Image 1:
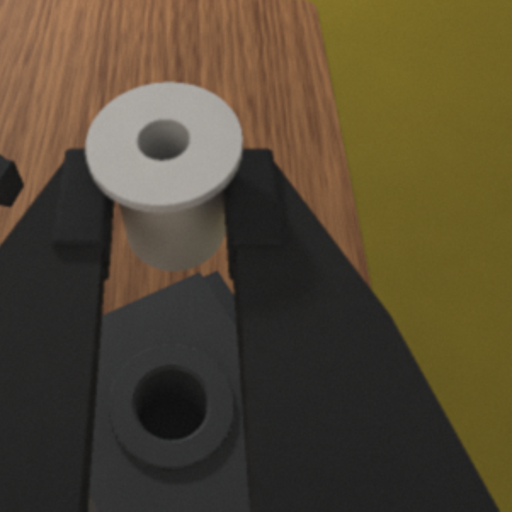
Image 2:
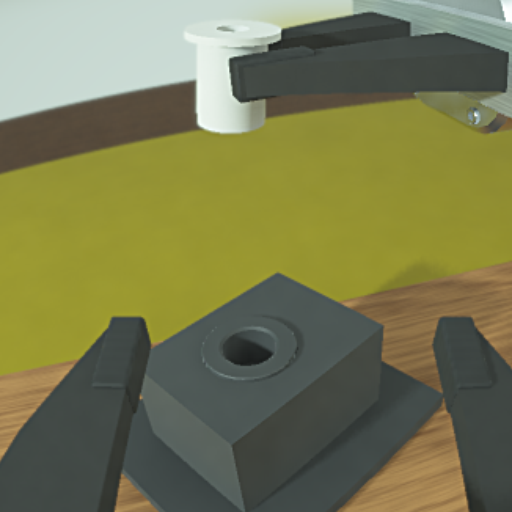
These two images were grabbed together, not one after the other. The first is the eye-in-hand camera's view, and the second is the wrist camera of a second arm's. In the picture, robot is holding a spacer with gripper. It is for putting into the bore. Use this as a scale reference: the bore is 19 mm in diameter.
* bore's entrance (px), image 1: x=171, y=402
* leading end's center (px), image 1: x=175, y=226
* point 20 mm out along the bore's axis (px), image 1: x=171, y=365
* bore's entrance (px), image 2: x=248, y=345
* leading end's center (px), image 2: x=231, y=120
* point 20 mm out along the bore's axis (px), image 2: x=243, y=298
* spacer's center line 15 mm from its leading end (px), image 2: x=232, y=68
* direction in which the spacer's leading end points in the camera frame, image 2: [-0.06, 0.79, 0.61]
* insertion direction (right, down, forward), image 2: [0.05, 0.82, 0.57]
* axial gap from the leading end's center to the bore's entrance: 7.9 cm
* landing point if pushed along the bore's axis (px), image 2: x=255, y=342
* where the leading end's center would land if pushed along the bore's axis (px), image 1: x=173, y=411
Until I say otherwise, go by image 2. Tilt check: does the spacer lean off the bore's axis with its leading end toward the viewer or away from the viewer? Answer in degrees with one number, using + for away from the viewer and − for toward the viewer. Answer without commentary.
3.6
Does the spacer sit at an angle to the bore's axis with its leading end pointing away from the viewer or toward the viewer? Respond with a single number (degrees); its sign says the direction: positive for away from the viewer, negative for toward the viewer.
3.6
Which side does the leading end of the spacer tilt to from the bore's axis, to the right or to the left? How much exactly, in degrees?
5.7 deg left
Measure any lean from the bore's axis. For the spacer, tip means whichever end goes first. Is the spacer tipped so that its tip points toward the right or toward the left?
Its tip points toward the left.
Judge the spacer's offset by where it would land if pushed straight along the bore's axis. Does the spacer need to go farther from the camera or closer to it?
Closer to the camera, by 1 mm.
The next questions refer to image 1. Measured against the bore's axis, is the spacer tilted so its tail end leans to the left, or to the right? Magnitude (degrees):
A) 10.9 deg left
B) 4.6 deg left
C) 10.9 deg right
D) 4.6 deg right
B
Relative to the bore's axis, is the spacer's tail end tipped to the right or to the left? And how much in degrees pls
4.6 deg left
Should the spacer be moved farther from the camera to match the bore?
Yes
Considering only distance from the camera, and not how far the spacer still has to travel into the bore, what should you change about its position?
Move it farther from the camera
